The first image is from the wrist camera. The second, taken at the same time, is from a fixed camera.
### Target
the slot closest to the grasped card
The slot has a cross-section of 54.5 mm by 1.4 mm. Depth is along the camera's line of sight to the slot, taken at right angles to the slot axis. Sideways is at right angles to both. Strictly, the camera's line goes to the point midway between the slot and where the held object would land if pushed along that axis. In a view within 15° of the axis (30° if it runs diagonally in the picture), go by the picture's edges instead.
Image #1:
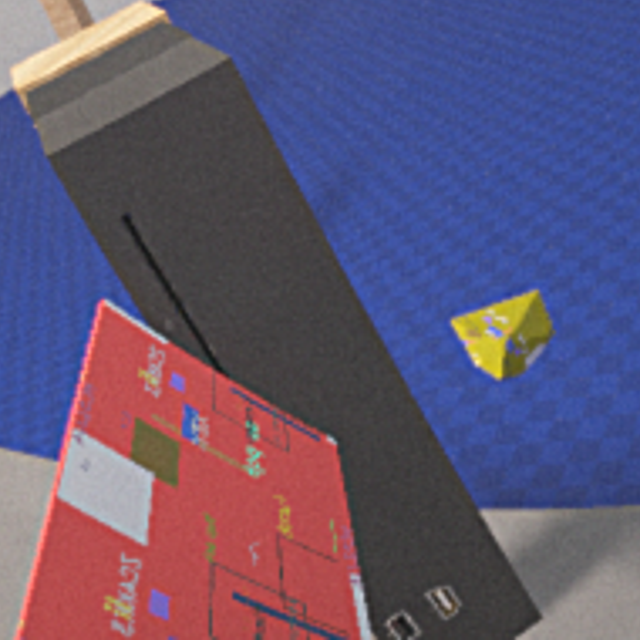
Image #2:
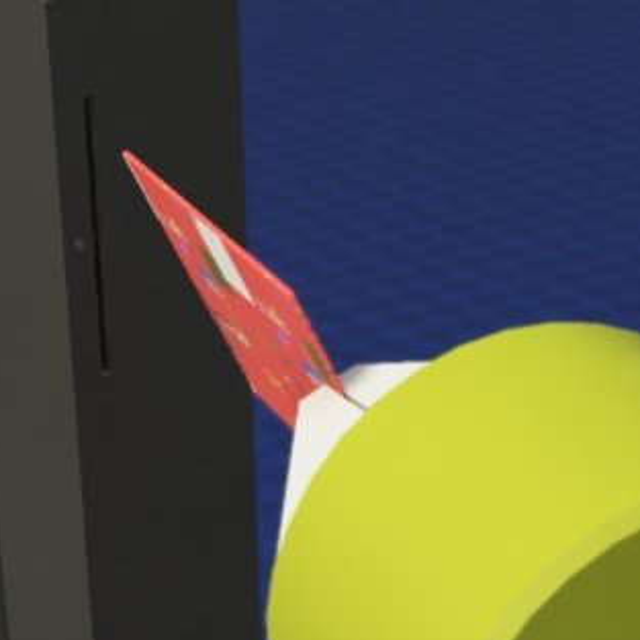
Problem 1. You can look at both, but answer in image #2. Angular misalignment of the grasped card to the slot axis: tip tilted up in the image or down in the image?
Up
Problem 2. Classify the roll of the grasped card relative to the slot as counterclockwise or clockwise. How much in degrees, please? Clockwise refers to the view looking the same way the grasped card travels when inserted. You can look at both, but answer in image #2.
Counterclockwise, 25°
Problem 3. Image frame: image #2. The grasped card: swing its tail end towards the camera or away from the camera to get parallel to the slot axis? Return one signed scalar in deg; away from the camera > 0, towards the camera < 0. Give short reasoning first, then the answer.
Tip at [191, 274]
50 mm back along its center line: [285, 361]
If it were straight, that would be at [361, 346]
The difference has a component of 56.0 px towards the camera
At about 4.4 px/mm, that's 56.0 / 4.4 = 12.7 mm
Its tail end leans asin(12.7 / 50) = 15° that way, so its tip points away from the camera
Answer: +15
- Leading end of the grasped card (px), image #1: [222, 377]
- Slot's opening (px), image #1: [185, 316]
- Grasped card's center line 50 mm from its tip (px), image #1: [222, 570]
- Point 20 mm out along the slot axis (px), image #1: [209, 355]
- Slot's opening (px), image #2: [97, 240]
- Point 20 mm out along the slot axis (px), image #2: [156, 265]
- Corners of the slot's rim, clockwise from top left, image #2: [85, 105], [91, 104], [109, 366], [103, 368]
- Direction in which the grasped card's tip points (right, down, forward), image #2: [-0.32, -0.45, 0.84]
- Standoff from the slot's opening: 31.7 mm
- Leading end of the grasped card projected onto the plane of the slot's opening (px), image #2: [97, 234]
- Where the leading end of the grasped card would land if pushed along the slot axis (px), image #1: [183, 312]
